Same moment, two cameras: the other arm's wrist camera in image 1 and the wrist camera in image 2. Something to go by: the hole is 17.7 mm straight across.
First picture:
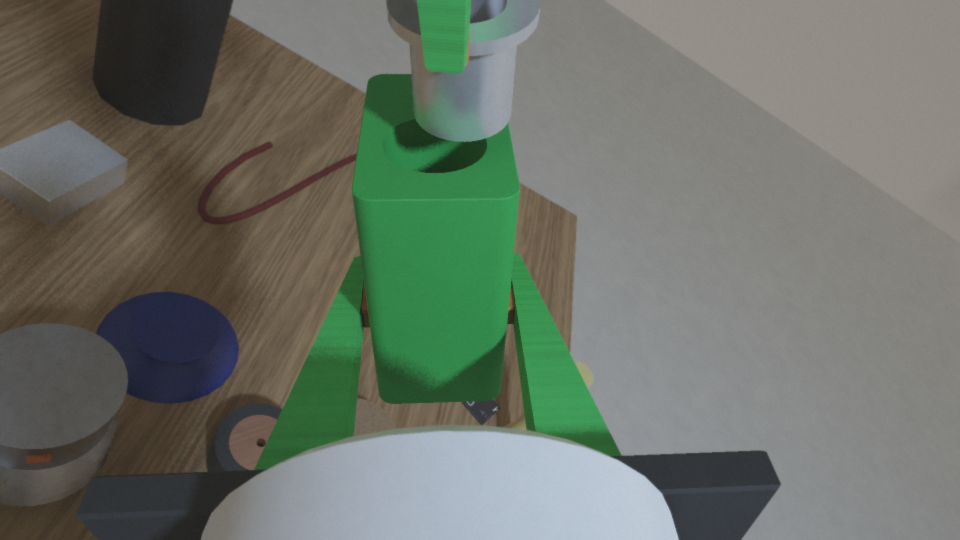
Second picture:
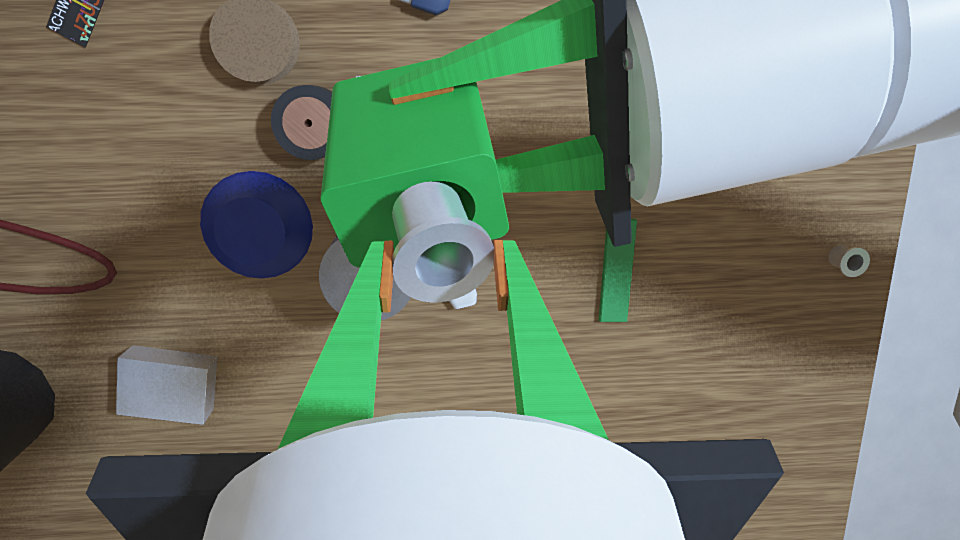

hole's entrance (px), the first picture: (435,143)
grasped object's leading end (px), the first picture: (462,110)
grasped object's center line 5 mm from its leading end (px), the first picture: (462,84)
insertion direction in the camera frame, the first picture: [-0.03, 0.73, 0.69]
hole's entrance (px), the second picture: (439,210)
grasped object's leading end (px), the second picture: (427,211)
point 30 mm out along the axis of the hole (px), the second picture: (449,300)
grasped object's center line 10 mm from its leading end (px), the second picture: (436,238)
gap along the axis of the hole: 5.0 mm
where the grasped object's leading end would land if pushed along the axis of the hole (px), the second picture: (425,198)
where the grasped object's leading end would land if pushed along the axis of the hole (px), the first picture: (462,136)
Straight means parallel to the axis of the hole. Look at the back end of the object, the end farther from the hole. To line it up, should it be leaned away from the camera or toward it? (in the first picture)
Away
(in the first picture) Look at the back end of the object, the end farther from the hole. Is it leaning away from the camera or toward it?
Toward it
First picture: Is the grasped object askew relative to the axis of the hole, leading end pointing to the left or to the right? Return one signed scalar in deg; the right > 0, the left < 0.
+0.6
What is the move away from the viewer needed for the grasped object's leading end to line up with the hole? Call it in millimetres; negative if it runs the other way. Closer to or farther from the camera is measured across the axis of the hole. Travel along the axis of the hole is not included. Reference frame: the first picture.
-2.3
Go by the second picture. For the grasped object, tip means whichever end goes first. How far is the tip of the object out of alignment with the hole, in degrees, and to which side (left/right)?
8.2 degrees, left
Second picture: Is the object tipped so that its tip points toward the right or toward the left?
Its tip points toward the left.
